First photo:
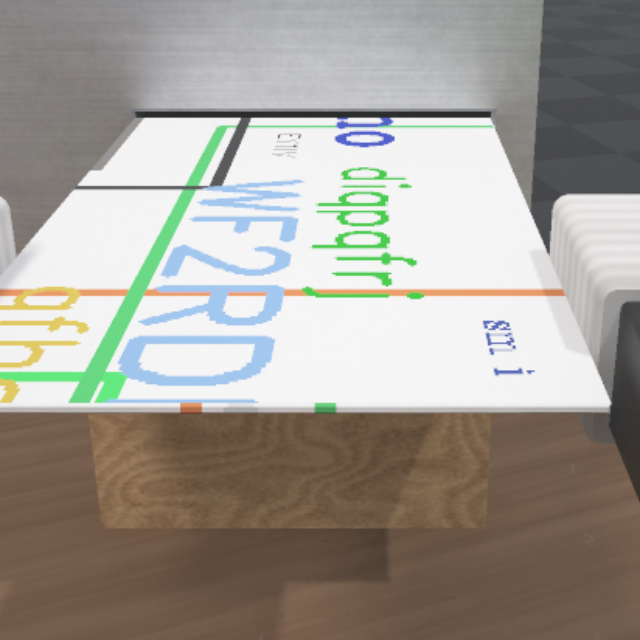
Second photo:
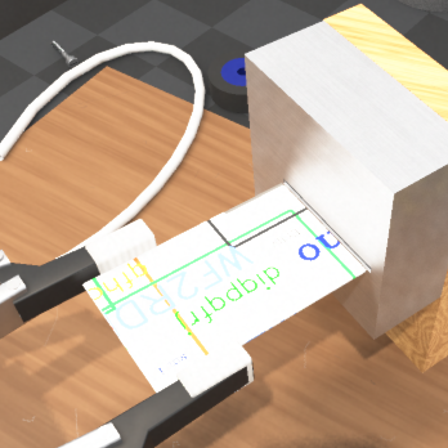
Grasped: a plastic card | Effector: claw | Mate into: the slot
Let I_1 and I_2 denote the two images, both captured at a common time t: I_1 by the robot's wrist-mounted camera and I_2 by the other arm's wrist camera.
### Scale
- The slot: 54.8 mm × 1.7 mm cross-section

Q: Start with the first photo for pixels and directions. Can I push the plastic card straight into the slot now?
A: Yes. It's lined up and straight, so slide it straight in.
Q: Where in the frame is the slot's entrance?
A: [313, 117]
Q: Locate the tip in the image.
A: [312, 120]
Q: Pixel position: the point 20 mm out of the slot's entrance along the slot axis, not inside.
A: [305, 154]
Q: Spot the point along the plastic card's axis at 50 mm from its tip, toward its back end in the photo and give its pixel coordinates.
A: [287, 237]
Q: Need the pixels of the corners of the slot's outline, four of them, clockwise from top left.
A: [138, 112], [487, 112], [487, 123], [139, 123]
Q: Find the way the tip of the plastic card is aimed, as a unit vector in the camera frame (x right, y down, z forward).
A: [0.00, -0.37, 0.93]
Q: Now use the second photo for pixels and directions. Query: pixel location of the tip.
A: [322, 225]
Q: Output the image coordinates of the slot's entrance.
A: [325, 223]
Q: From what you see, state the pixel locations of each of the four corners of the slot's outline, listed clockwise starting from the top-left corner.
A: [285, 180], [369, 267], [368, 269], [285, 183]
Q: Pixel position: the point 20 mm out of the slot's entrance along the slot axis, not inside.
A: [282, 247]
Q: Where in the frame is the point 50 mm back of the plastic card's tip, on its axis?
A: [210, 287]
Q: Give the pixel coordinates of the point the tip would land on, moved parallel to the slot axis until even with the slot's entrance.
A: [325, 223]
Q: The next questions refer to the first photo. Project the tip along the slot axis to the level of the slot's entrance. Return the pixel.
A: [313, 117]
